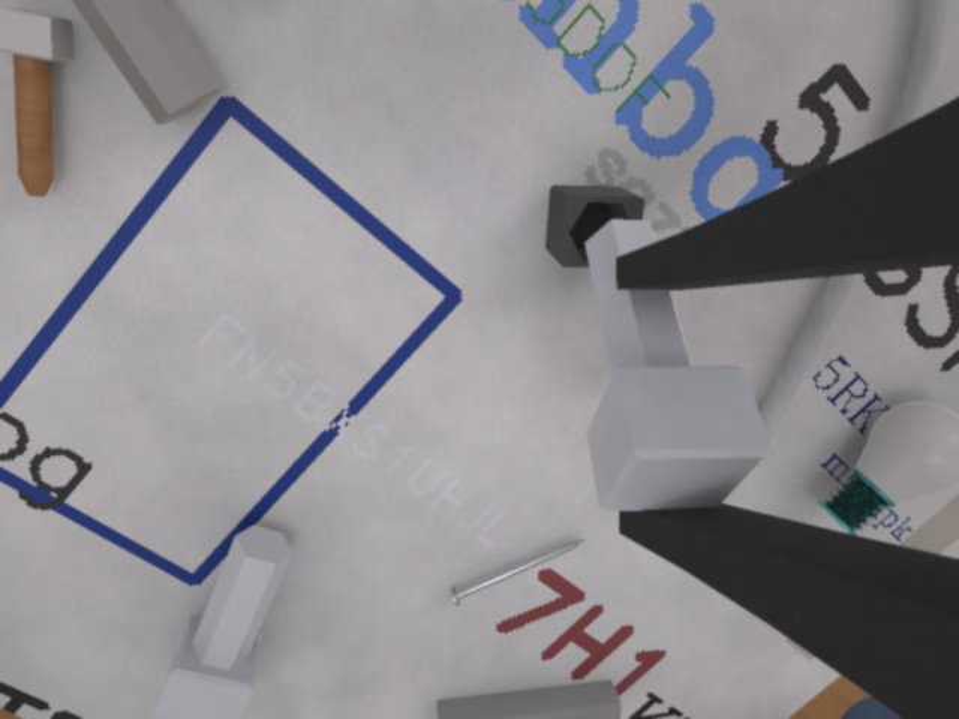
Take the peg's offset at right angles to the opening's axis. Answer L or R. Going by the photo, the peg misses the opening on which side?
L

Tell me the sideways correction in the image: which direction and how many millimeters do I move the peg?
Right, 1.5 mm

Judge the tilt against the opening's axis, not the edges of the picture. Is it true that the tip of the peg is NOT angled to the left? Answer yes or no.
yes

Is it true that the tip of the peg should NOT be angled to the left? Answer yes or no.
no

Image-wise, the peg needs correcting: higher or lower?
Lower

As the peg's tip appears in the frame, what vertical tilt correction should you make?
Tip tilted down
